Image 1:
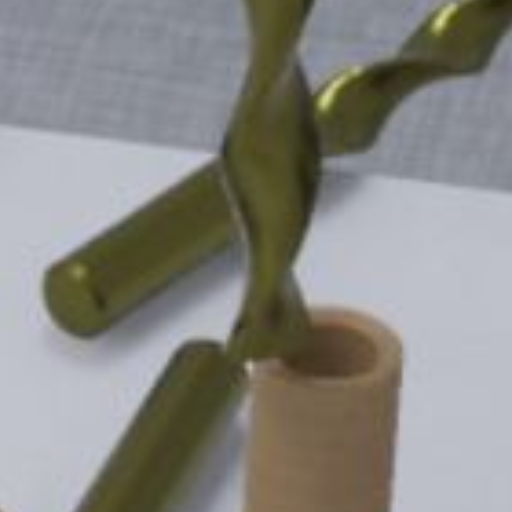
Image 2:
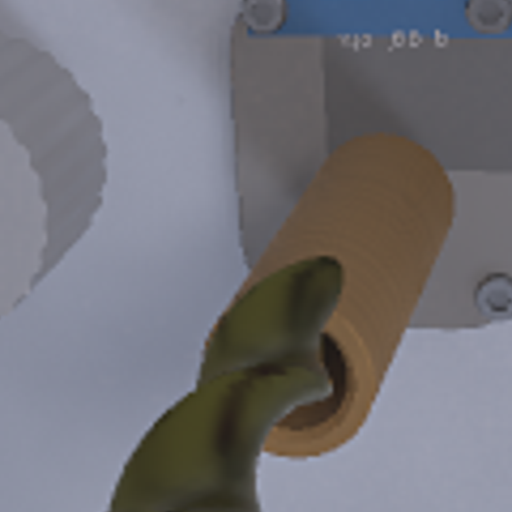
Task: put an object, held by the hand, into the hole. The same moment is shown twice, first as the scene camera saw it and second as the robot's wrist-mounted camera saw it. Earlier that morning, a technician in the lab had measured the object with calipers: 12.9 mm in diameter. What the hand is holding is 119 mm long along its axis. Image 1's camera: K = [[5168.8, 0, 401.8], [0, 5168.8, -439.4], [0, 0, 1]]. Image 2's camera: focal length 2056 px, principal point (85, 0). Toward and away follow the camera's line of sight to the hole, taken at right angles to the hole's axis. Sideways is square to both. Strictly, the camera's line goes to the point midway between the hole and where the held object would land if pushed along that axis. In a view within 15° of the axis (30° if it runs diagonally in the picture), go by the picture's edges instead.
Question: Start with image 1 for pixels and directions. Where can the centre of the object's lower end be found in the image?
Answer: (267, 345)
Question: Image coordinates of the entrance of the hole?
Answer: (329, 345)
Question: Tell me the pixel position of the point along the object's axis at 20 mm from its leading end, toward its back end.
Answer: (269, 212)
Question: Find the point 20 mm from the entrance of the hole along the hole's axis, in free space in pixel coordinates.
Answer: (338, 211)
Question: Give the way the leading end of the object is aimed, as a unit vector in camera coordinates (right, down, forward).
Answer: [-0.02, 0.90, 0.44]
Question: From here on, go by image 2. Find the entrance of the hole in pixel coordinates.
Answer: (286, 377)
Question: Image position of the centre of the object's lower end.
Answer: (305, 306)
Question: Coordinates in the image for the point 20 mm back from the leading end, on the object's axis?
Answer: (267, 372)
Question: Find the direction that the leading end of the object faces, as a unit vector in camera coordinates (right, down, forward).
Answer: [0.28, -0.18, 0.94]
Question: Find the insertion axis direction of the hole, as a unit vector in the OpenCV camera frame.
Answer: [0.31, -0.22, 0.93]
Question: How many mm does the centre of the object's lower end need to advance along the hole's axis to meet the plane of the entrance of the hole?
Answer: 4 mm
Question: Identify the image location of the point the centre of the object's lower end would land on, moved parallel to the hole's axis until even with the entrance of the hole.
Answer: (312, 293)
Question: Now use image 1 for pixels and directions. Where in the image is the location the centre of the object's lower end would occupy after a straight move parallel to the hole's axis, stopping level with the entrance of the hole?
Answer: (265, 371)
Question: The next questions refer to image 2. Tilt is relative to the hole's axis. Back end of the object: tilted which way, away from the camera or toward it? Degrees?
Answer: Toward the camera, 2.8°
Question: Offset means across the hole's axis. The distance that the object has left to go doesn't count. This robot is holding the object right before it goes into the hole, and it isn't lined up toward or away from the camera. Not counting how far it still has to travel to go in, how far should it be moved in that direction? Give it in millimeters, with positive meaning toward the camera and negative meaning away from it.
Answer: -10 mm
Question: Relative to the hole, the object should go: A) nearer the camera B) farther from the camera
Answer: B
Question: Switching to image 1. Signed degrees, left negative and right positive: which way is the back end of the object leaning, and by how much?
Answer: -2.5°
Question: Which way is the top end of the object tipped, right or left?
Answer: It's tipped left.
